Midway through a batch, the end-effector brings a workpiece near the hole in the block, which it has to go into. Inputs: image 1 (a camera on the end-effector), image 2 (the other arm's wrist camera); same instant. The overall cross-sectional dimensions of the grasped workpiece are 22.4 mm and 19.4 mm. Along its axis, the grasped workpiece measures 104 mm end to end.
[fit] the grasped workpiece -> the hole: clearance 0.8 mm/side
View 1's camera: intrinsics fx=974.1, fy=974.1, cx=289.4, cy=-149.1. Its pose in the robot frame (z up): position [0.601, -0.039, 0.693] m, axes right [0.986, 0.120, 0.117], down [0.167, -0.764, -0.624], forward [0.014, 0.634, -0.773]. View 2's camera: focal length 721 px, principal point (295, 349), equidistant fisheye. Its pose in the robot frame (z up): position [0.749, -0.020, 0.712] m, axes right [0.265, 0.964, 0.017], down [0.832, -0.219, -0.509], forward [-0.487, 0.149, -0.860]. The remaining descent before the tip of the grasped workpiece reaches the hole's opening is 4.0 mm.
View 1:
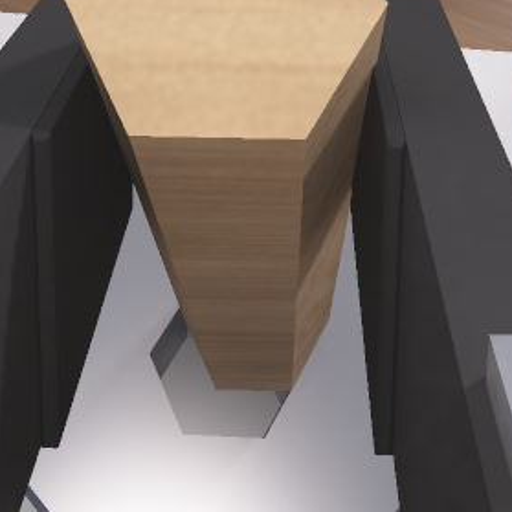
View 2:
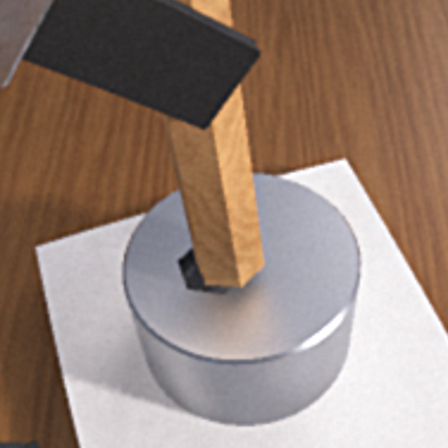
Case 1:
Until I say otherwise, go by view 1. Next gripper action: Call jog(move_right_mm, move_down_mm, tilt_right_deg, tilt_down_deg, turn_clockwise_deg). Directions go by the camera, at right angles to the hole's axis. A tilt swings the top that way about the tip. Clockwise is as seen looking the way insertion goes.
jog(-3.8, 4.6, 6, -2, 1)
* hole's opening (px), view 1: (228, 357)
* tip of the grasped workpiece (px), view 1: (256, 319)
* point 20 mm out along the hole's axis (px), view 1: (238, 325)
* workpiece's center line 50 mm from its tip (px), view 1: (247, 225)
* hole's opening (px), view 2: (213, 265)
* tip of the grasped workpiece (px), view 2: (229, 262)
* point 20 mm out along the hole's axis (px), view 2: (208, 225)
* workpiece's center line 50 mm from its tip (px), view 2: (206, 136)
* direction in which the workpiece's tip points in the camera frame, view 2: [0.06, 0.58, 0.81]
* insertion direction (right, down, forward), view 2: [-0.02, 0.51, 0.86]
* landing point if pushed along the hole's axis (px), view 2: (230, 270)
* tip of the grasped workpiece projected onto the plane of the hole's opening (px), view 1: (253, 325)
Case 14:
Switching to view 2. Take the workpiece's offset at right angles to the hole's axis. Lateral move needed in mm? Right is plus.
-5 mm
